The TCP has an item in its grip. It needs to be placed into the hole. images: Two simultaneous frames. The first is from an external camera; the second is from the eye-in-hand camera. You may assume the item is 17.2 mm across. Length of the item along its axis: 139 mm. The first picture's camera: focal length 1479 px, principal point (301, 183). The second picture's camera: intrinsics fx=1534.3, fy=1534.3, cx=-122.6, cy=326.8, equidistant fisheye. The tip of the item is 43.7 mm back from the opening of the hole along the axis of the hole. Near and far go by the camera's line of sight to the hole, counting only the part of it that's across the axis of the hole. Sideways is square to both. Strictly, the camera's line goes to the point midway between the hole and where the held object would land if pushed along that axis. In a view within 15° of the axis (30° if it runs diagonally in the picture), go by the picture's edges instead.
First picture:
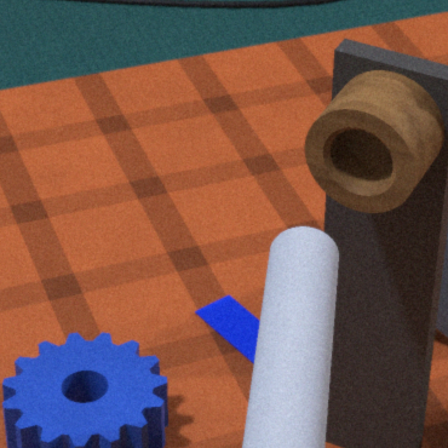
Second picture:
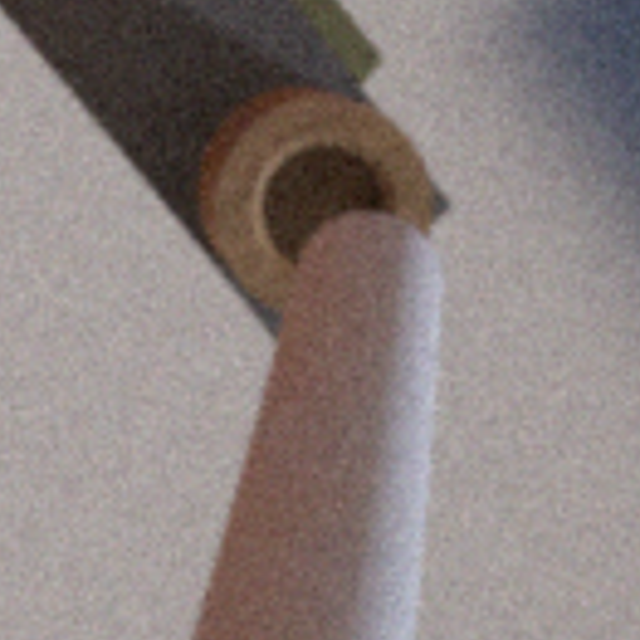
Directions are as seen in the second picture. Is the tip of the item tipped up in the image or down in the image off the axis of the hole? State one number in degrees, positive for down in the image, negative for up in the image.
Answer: -15
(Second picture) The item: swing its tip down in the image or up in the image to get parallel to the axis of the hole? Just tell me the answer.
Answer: down
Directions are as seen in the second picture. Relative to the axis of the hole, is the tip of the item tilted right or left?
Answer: right
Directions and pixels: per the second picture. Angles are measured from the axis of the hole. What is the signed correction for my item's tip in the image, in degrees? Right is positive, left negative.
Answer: -15°
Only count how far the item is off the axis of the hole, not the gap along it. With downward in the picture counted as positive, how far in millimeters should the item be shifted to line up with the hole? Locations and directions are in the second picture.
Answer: -3 mm
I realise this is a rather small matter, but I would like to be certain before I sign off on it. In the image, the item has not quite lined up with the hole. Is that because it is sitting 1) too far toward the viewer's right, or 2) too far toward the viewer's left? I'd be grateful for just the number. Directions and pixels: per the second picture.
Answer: 2
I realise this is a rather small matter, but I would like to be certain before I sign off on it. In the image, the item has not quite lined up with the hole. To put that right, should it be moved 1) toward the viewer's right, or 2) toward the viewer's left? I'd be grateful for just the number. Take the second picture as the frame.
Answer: 1
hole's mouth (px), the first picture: (359, 162)
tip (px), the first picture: (304, 254)
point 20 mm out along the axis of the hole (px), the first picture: (329, 201)
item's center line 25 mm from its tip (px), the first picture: (297, 318)
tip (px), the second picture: (368, 279)
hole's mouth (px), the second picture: (324, 209)
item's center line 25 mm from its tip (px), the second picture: (352, 380)
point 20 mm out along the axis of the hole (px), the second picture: (352, 229)
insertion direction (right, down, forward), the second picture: [0.10, -0.21, 0.97]
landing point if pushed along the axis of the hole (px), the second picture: (306, 226)
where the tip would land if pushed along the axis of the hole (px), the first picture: (372, 165)
